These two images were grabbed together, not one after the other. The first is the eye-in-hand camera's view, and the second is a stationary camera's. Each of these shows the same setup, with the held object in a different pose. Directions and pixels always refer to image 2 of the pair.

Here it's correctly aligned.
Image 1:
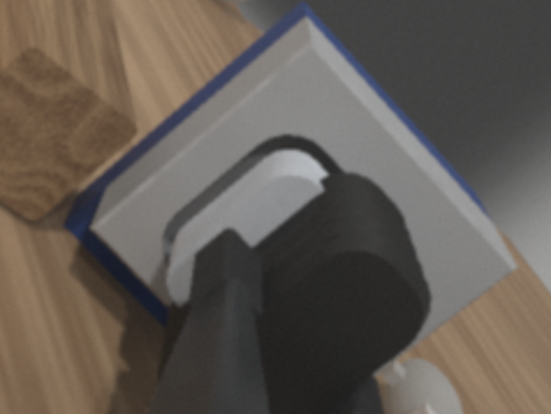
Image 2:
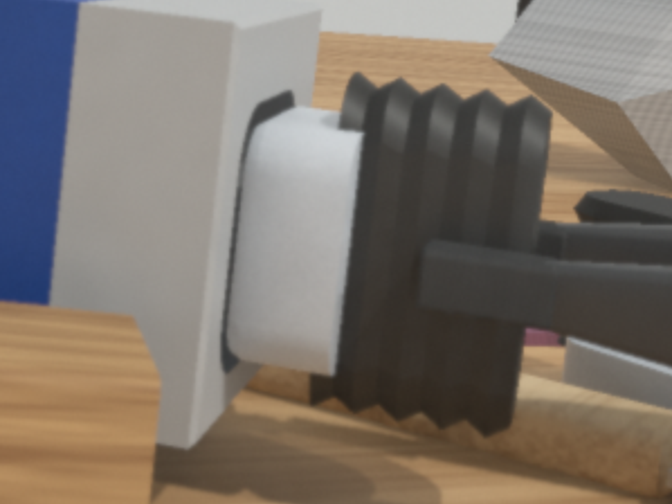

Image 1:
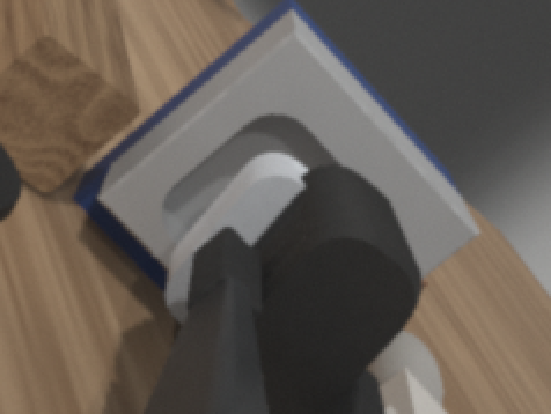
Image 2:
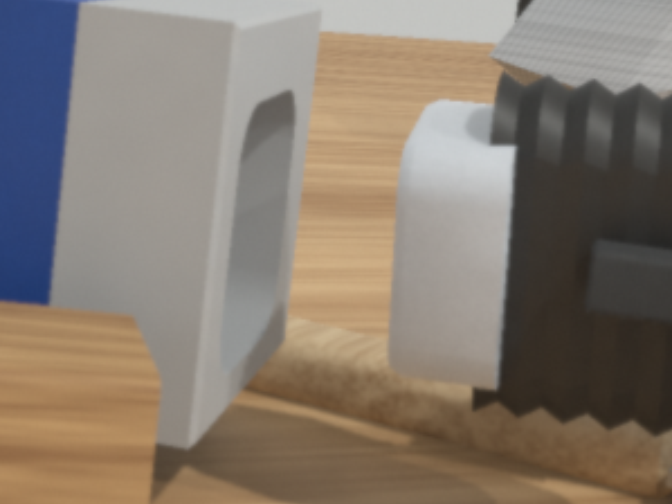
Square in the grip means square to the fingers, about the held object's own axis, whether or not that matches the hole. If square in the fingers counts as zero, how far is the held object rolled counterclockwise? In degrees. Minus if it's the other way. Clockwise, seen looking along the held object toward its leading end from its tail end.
+9

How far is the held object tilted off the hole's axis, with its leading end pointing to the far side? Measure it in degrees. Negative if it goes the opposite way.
+1

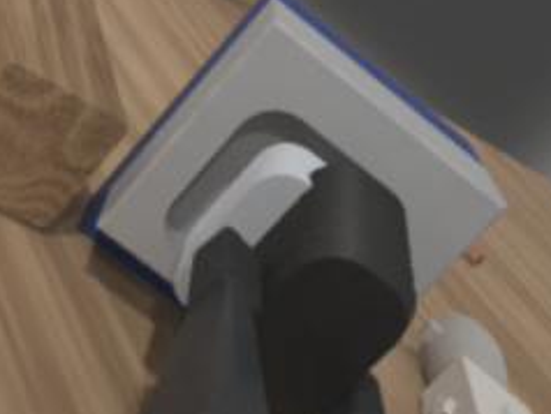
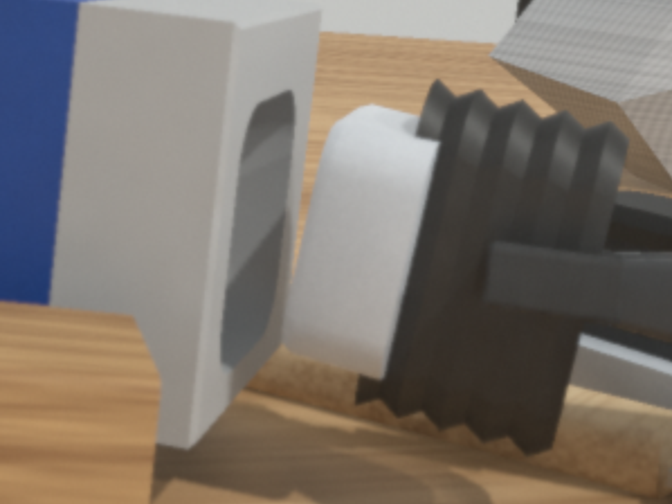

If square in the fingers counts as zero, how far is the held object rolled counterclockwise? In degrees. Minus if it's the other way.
+10

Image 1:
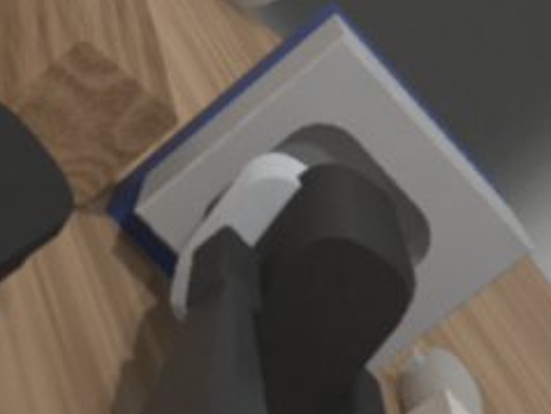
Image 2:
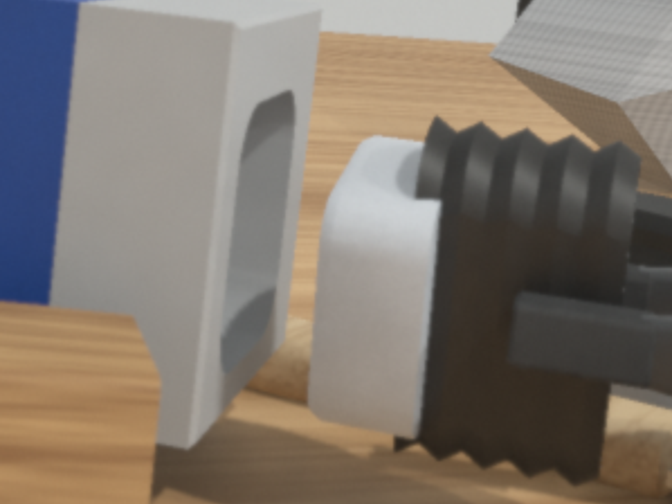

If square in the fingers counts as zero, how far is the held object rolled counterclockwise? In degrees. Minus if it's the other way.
+13

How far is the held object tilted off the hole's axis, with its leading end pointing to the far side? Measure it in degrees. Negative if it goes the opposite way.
+1

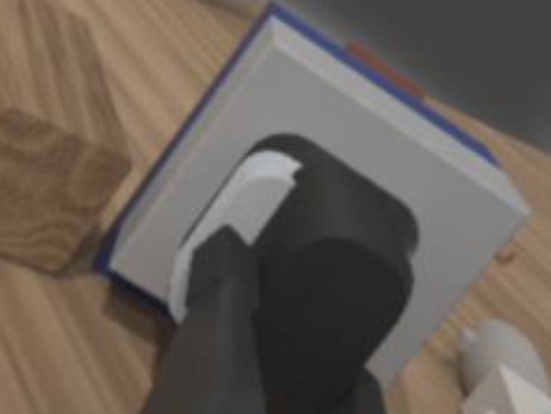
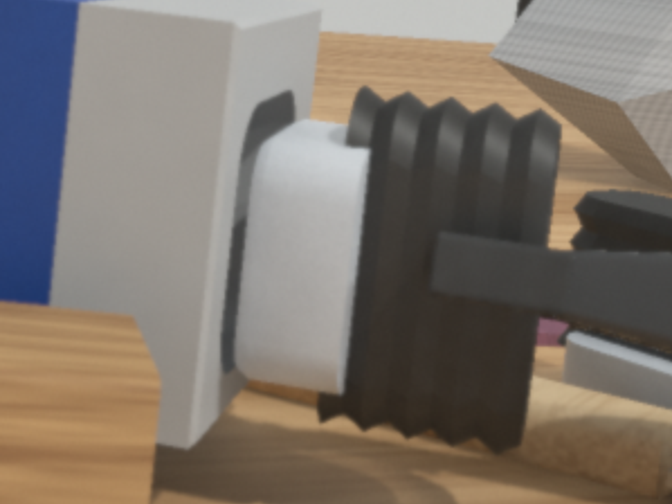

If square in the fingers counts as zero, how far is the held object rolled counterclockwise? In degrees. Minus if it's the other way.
+15

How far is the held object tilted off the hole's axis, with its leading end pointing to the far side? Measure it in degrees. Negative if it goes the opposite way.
0

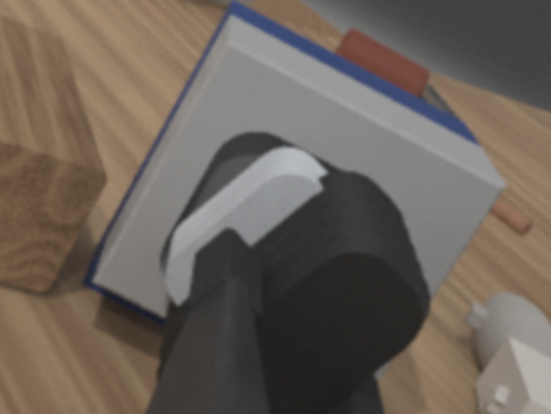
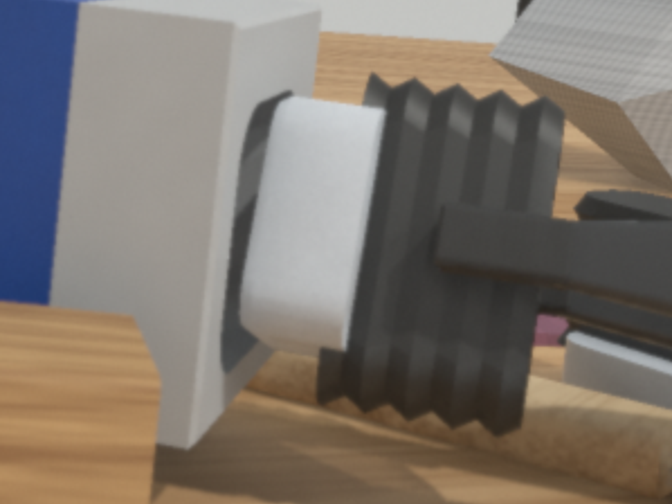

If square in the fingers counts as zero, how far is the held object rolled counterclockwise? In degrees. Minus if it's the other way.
0

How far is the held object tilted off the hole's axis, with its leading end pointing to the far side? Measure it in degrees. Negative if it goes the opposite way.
-1
